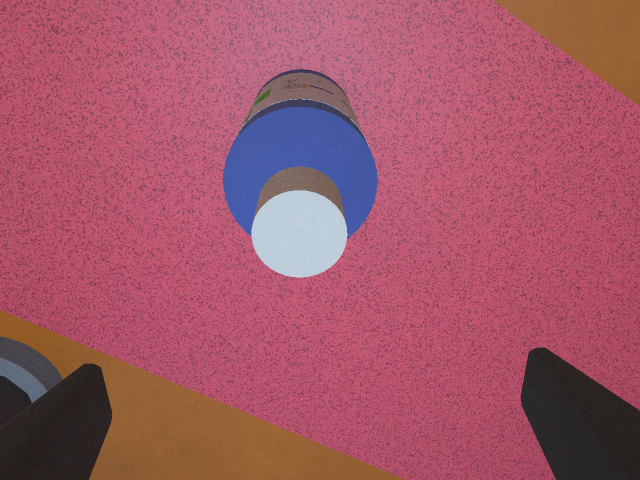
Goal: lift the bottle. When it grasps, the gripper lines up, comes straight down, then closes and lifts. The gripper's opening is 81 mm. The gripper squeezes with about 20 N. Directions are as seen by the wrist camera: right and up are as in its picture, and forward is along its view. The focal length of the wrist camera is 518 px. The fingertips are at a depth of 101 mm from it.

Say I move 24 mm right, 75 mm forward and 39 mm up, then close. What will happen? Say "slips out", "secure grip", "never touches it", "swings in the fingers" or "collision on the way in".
collision on the way in
